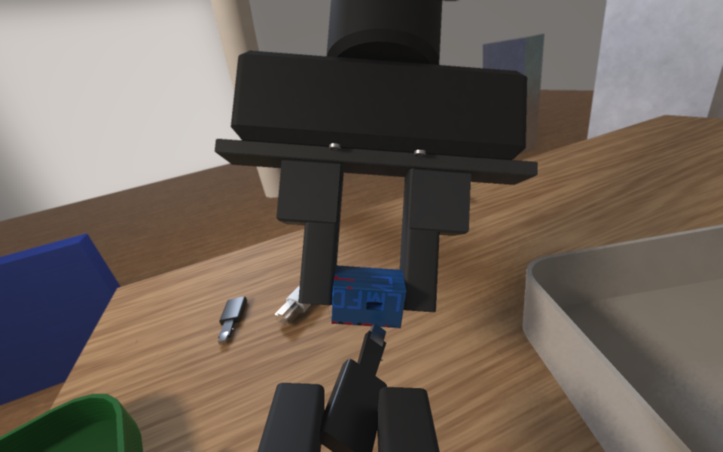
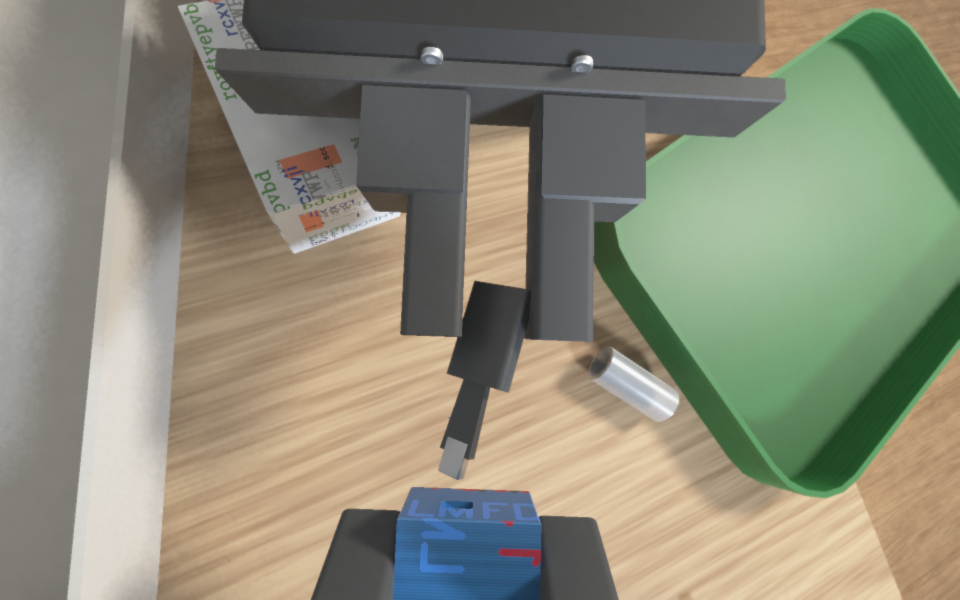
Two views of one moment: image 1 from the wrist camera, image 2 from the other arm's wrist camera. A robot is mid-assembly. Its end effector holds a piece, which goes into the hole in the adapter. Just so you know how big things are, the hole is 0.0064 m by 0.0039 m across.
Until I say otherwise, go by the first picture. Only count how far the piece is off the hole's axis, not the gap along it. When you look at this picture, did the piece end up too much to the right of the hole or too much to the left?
right
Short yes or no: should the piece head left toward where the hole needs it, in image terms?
Yes
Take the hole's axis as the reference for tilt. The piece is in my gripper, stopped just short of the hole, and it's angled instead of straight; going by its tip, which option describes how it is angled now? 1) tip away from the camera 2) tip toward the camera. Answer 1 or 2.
2
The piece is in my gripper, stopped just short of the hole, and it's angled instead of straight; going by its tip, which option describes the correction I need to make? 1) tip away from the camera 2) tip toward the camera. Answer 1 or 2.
1
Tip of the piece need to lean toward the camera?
No
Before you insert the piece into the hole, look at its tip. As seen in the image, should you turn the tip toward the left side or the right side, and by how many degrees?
The left side, 15 degrees
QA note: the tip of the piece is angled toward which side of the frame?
Right
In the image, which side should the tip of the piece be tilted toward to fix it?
Left
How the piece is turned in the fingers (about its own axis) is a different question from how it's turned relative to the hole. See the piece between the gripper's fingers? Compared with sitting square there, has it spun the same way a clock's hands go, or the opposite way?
It has spun the same way as a clock's hands, by 31°.
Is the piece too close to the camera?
No.
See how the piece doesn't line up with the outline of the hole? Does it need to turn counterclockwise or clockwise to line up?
counterclockwise
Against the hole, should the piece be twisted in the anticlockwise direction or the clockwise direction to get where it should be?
anticlockwise
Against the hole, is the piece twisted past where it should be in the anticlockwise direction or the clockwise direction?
clockwise
